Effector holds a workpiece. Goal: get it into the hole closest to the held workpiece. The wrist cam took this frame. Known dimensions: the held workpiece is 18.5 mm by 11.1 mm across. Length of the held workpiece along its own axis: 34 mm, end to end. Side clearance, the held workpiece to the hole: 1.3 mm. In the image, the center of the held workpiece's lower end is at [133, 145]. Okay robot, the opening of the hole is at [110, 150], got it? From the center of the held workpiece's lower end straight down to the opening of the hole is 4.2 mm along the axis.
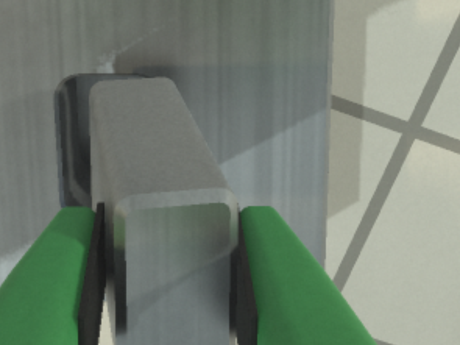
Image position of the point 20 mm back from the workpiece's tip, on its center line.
[156, 219]
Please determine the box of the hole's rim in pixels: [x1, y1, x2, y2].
[56, 77, 163, 220]
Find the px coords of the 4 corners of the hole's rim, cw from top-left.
[56, 77], [160, 77], [163, 220], [64, 220]
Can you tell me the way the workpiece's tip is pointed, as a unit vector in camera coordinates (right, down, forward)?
[-0.17, -0.19, 0.97]
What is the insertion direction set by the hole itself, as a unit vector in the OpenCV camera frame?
[0.03, -0.25, 0.97]
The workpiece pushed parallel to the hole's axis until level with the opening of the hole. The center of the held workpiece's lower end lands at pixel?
[135, 131]
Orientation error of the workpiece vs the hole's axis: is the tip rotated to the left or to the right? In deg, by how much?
10.8° left
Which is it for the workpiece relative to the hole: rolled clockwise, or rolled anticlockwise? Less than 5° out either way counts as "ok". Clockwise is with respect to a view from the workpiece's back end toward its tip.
ok
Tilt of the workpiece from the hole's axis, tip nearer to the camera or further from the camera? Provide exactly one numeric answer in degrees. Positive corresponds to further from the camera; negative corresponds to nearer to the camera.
5.7
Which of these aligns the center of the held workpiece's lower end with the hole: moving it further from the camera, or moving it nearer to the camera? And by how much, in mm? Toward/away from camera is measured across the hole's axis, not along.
3.6 mm further
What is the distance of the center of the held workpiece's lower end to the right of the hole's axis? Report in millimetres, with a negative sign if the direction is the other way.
2.7
